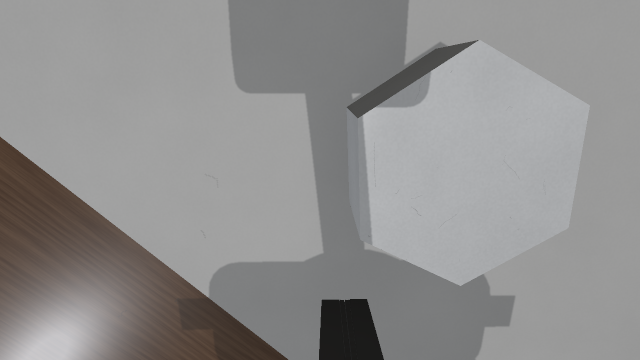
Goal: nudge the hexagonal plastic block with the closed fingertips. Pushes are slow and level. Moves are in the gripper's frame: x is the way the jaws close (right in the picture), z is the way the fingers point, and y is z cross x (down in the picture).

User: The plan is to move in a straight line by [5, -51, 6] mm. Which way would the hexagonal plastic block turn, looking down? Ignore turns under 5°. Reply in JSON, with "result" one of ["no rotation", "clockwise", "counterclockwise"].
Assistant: {"result": "clockwise"}
